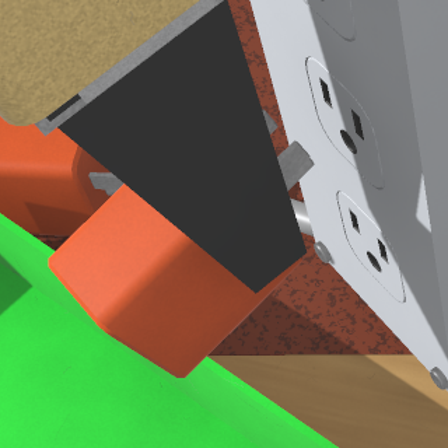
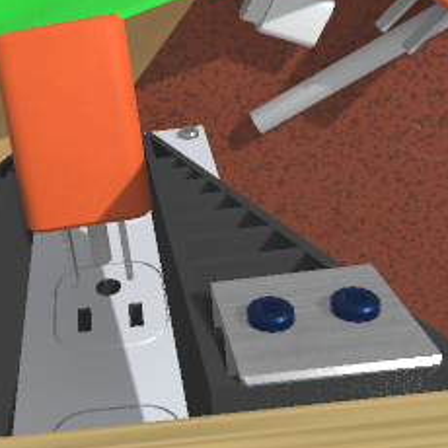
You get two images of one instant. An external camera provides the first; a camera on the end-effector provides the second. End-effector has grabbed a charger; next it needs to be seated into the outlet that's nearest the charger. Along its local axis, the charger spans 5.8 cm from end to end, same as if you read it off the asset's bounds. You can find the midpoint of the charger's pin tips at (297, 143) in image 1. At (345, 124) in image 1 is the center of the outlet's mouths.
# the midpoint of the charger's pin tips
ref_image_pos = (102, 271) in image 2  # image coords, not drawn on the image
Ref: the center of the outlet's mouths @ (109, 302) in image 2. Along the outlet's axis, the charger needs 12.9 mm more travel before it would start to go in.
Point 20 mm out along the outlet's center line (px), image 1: (273, 167)
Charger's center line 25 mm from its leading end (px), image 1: (218, 221)
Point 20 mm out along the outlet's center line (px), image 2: (98, 239)
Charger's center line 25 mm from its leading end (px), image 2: (85, 169)
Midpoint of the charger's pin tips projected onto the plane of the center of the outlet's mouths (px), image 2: (109, 310)
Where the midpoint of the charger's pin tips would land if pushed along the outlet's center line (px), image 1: (343, 116)
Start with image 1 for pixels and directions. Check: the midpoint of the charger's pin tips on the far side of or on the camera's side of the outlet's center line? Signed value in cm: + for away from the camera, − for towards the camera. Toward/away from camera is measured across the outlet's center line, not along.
-0.22
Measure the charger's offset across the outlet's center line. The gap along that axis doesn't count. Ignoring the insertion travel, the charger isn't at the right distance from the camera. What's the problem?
It's too close to the camera.
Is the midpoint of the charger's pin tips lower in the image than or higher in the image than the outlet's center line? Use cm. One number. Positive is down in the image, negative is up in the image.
-0.18
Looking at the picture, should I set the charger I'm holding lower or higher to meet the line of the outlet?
lower
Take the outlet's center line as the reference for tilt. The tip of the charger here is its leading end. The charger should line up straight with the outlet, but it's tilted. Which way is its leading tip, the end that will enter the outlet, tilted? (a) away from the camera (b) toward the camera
b
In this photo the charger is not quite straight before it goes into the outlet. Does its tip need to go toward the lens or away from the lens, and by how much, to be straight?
Away from the lens, 13°
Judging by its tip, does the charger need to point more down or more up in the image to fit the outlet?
down
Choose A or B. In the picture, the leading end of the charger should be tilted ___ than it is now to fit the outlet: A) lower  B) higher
A
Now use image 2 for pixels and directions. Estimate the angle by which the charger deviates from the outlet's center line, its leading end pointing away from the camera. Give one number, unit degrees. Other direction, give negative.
-19
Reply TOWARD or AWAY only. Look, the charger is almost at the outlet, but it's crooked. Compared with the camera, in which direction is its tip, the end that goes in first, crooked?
TOWARD
